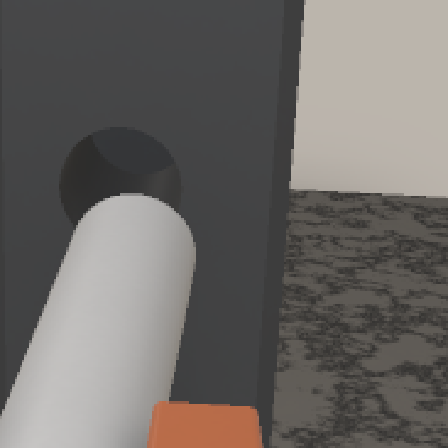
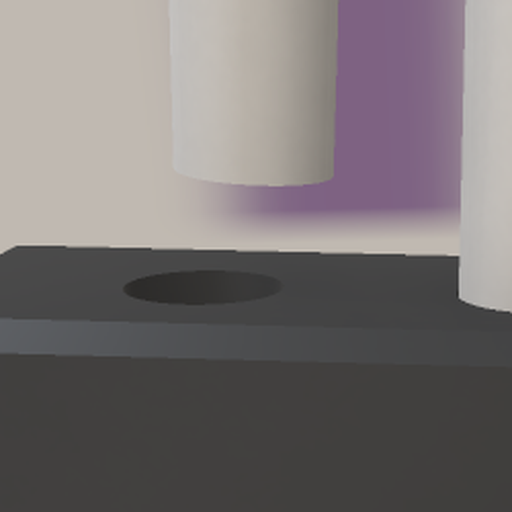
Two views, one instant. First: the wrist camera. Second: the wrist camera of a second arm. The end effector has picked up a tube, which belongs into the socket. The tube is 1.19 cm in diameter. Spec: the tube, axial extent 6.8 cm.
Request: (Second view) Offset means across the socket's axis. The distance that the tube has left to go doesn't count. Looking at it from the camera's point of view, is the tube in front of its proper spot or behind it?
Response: behind

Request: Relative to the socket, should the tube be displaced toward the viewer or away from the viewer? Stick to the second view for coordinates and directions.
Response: Toward the viewer

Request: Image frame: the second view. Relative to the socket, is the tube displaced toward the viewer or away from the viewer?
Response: Away from the viewer

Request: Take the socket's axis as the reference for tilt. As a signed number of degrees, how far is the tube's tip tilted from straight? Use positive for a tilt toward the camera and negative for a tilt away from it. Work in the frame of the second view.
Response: -2°

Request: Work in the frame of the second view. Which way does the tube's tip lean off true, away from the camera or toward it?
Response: Away

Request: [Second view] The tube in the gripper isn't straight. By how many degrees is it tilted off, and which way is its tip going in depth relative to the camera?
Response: 2°, tip away from the camera

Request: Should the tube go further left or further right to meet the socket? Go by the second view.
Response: left

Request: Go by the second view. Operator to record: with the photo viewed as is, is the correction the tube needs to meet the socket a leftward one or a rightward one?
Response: Leftward

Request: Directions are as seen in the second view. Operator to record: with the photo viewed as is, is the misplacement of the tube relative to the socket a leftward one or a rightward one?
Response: Rightward

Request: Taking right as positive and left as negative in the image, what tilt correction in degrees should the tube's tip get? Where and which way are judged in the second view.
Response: 3°

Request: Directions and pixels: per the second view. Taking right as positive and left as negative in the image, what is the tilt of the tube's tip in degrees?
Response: -3°
